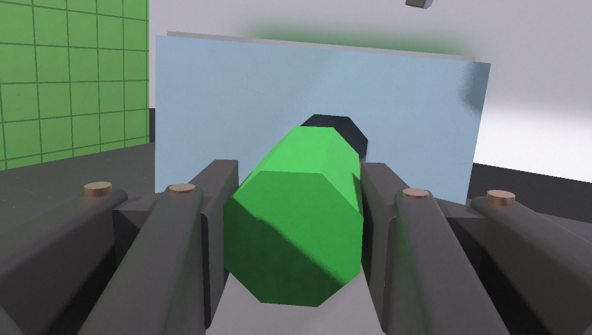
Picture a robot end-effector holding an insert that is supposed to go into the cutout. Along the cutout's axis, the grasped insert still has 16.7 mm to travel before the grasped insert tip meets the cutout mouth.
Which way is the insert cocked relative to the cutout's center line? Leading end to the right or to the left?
Right
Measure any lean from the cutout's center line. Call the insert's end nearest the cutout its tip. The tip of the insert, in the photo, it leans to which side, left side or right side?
right
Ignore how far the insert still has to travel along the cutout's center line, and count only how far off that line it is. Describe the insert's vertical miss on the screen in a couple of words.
Too far down
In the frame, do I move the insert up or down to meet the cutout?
up
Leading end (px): (313,170)
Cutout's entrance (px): (327,156)
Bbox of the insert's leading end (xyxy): [269, 126, 358, 213]
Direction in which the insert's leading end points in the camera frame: [0.12, -0.24, 0.96]
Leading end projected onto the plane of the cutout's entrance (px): (311,159)
